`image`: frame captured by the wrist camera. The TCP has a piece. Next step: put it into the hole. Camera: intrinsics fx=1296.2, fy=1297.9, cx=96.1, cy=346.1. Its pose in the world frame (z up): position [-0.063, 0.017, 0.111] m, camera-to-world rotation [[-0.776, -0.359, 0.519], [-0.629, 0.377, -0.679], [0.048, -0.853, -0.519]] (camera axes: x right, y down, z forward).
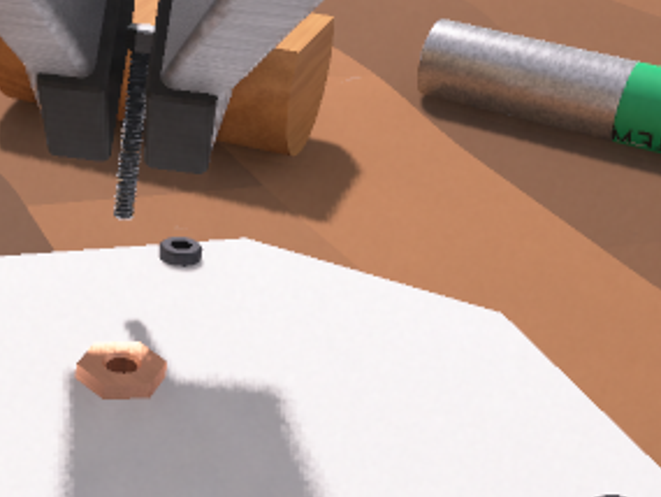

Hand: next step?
Tilt the piece's back end 2° to the left and 7° toward the viewer, pivoting on its tip. Move the piece 1.1 mm to the right and 24.2 mm toward the viewer. Then guide it straight in.
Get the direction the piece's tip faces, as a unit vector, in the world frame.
[-0.04, 0.12, -0.99]
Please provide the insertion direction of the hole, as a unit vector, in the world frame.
[0.00, 0.00, -1.00]
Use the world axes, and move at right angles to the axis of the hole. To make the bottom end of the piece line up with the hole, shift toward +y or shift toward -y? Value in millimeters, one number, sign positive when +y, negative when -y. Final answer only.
18.9
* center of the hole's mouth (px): (121, 362)
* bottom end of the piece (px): (123, 216)
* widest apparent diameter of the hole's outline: 32 px
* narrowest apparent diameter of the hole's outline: 17 px
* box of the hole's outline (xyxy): [105, 354, 137, 371]
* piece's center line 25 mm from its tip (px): (143, 37)
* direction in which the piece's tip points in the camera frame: [-0.10, 0.91, 0.41]
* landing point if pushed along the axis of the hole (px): (119, 272)
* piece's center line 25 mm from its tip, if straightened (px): (134, 42)
